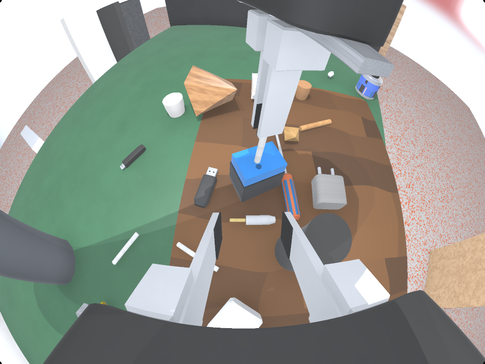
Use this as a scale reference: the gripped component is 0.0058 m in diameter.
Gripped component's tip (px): x=257, y=161
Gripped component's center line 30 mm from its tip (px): x=262, y=141
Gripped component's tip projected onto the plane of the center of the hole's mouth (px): x=256, y=162
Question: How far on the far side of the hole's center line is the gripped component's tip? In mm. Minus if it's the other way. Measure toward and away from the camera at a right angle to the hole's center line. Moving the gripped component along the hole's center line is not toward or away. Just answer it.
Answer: 4
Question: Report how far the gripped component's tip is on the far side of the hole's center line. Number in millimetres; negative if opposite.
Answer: 4
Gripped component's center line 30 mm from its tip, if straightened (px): x=262, y=141
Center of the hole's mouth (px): x=258, y=166
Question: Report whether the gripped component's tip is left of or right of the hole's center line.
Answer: Left
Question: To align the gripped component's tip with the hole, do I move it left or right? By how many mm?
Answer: Right, 3 mm
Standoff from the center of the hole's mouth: 3 mm
